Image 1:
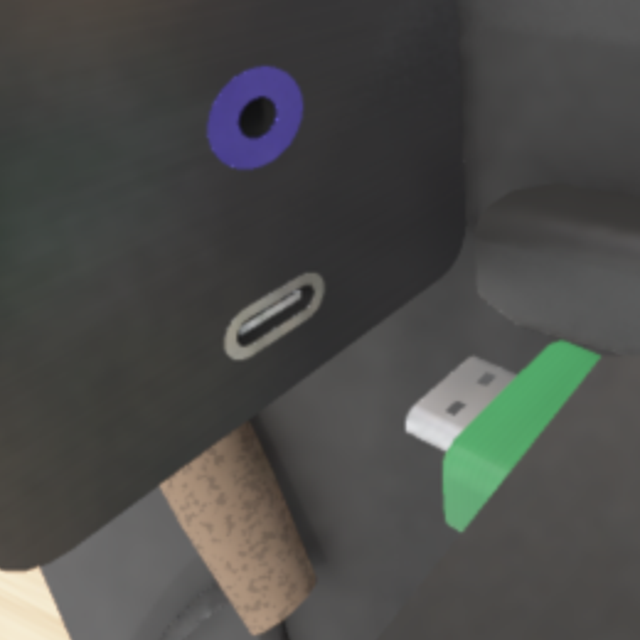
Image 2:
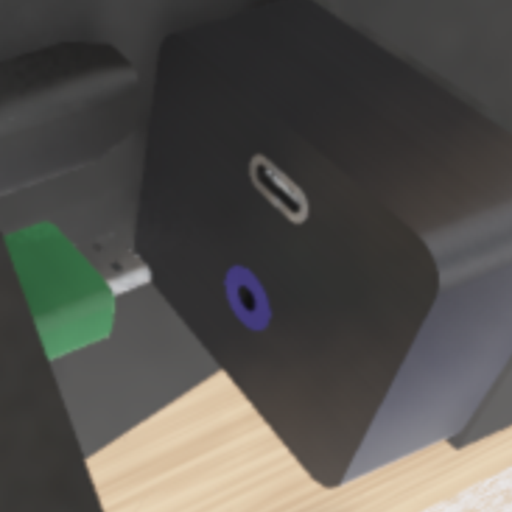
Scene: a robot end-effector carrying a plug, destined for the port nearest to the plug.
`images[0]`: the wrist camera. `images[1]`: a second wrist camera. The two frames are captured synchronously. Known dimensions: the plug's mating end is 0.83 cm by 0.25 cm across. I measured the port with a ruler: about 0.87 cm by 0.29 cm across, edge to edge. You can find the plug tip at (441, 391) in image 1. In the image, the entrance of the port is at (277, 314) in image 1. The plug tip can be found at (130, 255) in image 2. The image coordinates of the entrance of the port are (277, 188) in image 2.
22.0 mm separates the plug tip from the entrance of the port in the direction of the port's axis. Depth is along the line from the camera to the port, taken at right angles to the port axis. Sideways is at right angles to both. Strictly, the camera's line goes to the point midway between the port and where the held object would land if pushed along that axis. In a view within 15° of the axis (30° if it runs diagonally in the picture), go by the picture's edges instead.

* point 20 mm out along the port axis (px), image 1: (440, 369)
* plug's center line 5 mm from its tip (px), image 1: (487, 413)
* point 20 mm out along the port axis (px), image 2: (135, 238)
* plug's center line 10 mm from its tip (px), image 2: (56, 284)
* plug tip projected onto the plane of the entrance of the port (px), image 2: (289, 198)
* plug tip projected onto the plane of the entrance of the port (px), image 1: (257, 326)

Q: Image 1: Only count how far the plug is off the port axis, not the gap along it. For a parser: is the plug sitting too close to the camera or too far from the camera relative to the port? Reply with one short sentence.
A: It is too close to the camera.

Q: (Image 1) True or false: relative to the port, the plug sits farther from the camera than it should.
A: False

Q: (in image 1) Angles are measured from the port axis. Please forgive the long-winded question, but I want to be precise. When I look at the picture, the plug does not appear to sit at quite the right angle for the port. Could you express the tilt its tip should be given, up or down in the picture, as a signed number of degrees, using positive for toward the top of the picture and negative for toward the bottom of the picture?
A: -4°

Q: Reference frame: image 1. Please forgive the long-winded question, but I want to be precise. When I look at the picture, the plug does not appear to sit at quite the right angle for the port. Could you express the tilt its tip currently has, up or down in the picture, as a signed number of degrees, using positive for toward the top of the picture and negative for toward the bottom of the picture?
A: +4°

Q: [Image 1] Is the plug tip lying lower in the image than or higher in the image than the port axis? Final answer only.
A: lower

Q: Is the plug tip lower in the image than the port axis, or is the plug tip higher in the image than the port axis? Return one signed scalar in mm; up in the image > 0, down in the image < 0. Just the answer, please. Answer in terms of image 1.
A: -1.5
